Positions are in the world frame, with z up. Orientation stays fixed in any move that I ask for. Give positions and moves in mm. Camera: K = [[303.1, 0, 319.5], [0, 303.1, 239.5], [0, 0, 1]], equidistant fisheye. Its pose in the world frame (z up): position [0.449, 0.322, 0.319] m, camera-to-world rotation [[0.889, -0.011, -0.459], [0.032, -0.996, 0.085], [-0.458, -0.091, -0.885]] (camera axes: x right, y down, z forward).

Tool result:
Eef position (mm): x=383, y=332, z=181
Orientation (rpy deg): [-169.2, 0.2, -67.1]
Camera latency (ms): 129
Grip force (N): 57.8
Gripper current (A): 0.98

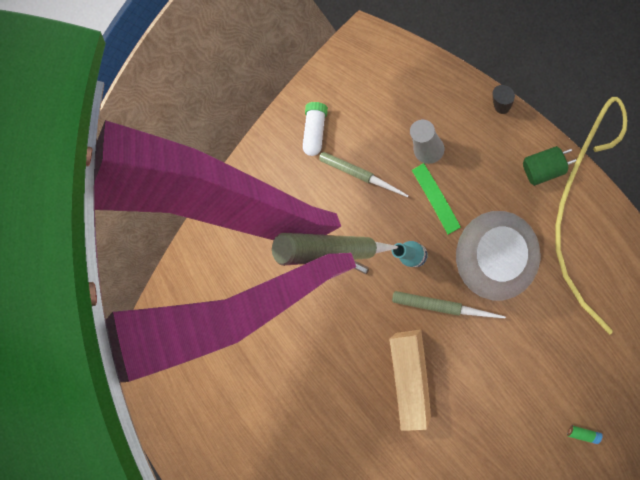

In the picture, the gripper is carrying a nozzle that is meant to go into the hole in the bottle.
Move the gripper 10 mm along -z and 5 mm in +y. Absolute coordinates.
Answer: x=383, y=337, z=171
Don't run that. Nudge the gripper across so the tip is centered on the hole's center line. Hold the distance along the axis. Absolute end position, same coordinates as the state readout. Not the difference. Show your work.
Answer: Now at x=383, y=332, z=181
Move by x=-3, y=-1, z=0
x: 383 - 3 = 380
y: 332 - 1 = 331
z: 181 + 0 = 181
So: x=380, y=331, z=181
